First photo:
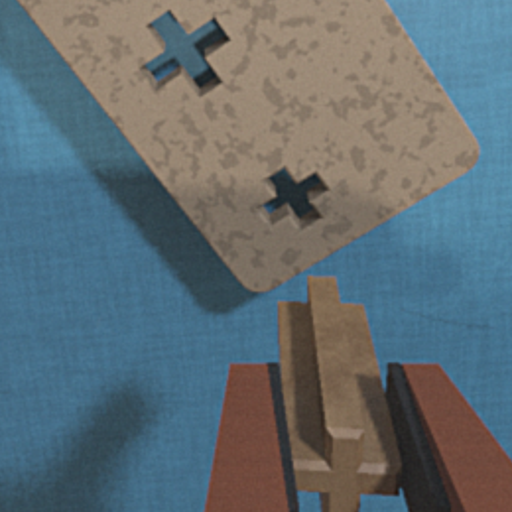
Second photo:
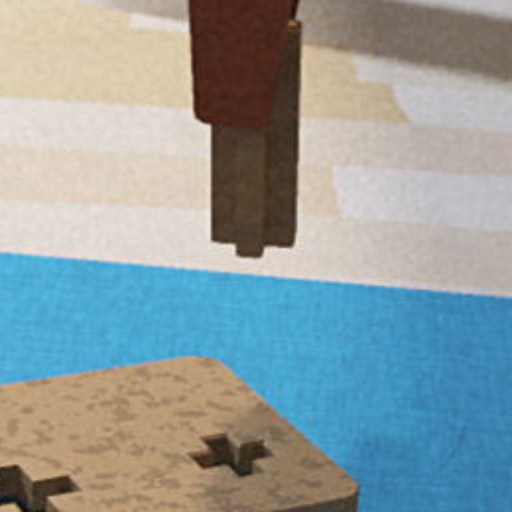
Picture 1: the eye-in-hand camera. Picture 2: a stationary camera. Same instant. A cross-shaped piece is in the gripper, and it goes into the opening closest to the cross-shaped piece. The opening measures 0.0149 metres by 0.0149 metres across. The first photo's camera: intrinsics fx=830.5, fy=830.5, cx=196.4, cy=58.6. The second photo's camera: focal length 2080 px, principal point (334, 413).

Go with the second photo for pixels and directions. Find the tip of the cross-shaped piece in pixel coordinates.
(253, 242)
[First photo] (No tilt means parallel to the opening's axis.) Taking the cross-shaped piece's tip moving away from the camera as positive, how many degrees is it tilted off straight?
4°
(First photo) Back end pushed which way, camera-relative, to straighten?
Away from the camera.
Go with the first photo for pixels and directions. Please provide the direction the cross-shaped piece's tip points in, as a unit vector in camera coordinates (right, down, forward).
[0.07, -0.24, 0.97]
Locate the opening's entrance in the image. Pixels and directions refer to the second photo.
(234, 454)
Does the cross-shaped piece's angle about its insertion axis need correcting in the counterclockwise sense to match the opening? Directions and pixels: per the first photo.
Yes.
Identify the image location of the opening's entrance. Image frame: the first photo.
(293, 200)
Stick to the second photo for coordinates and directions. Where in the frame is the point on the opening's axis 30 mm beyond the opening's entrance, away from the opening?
(248, 301)
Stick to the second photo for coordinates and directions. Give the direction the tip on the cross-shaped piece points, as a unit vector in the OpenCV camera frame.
[-0.03, 0.86, 0.50]
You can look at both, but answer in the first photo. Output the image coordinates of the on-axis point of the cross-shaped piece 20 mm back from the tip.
(329, 385)
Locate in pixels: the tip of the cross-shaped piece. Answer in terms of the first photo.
(319, 312)
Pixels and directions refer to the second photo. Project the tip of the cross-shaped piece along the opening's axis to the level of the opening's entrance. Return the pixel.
(234, 454)
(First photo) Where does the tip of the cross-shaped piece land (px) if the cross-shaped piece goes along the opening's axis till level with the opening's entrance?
(293, 200)
